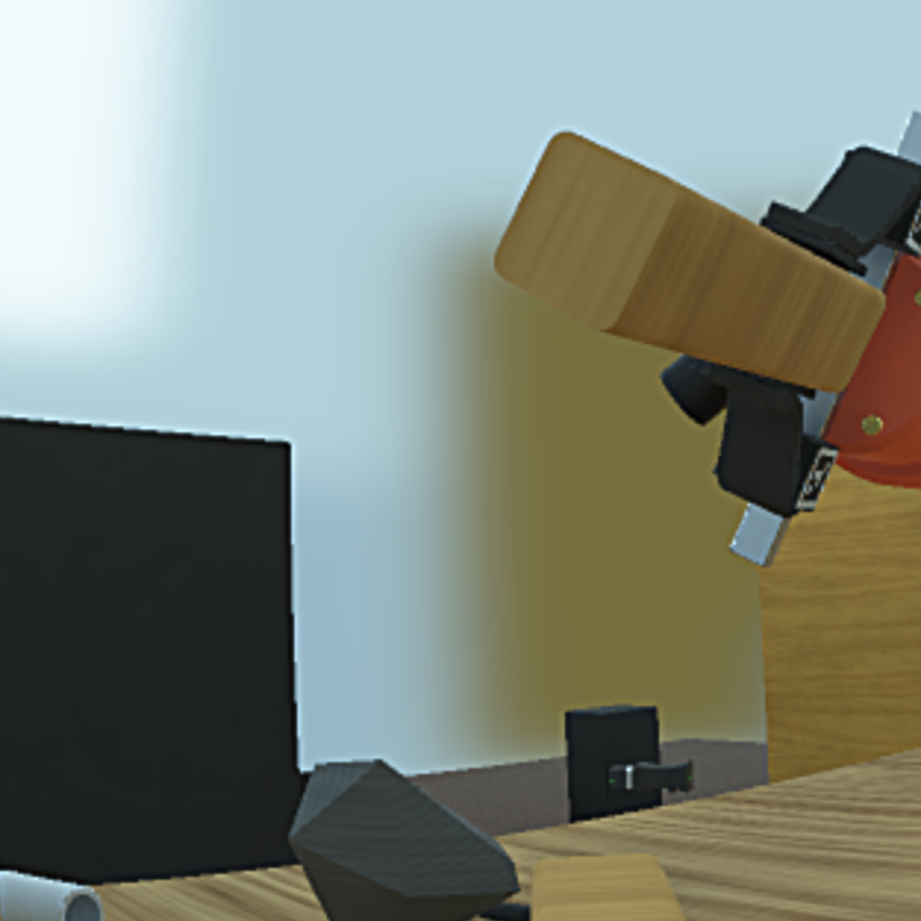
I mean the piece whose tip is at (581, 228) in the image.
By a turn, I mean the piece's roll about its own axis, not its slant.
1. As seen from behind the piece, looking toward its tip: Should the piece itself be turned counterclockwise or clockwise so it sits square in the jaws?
Clockwise
